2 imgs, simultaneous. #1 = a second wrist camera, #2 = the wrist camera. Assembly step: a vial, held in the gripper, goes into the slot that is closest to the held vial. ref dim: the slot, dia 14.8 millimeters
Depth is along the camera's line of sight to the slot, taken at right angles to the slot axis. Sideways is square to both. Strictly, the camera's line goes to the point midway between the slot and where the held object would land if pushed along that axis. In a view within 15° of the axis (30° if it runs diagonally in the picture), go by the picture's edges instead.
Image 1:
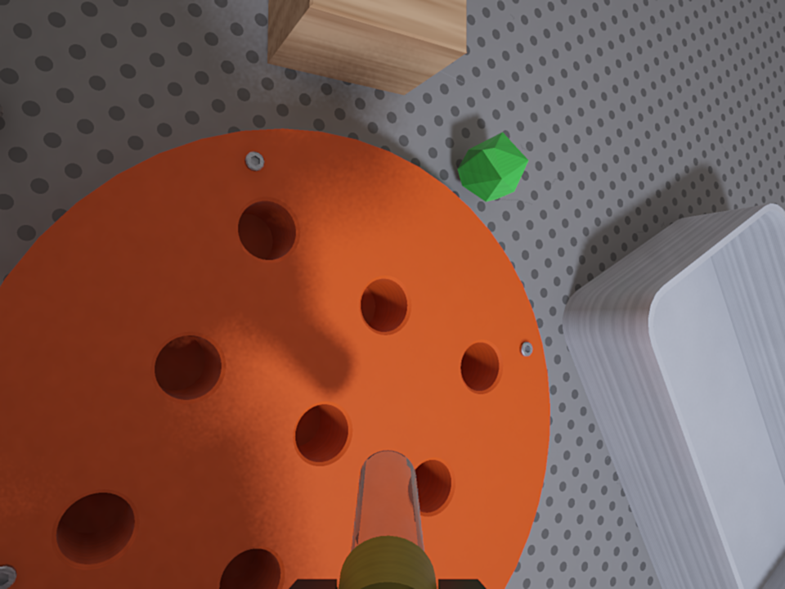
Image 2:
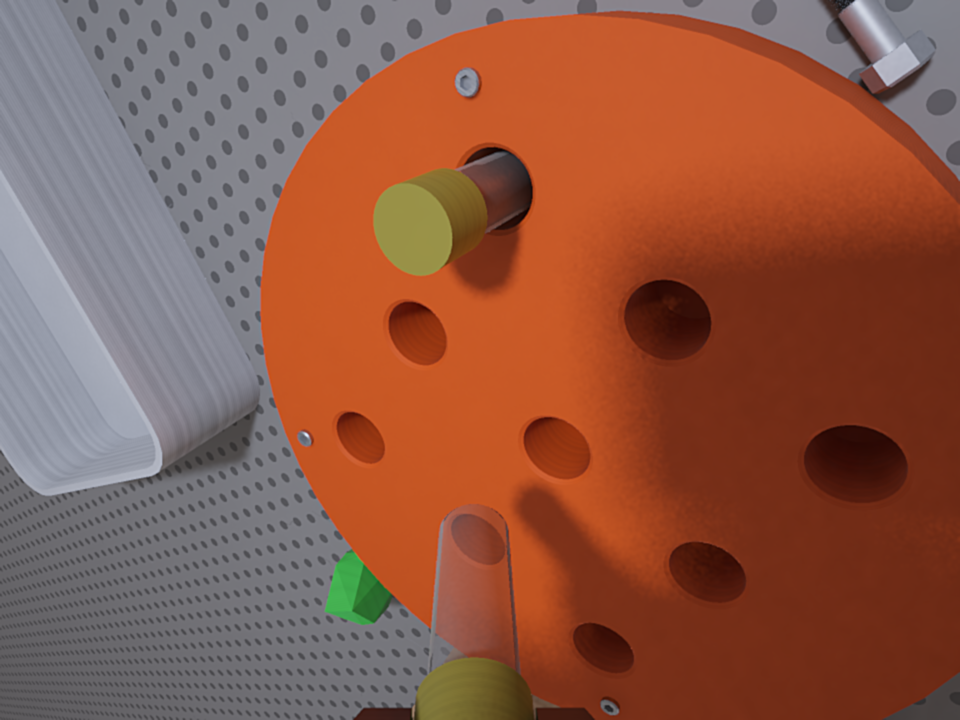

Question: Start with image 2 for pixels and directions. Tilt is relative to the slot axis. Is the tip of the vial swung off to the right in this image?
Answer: No.
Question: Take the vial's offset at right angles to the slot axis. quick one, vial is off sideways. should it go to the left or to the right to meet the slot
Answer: to the right
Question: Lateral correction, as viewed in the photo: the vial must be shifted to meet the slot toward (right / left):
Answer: Right
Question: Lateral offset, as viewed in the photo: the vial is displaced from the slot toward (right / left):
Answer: Left
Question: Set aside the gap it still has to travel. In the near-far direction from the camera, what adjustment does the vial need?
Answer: Move it farther from the camera.
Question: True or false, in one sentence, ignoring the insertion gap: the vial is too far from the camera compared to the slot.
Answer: False, it is not too far from the camera.
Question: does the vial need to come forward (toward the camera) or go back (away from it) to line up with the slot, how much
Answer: back, 2.1 mm
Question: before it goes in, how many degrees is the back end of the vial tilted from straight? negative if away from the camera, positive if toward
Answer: +22°
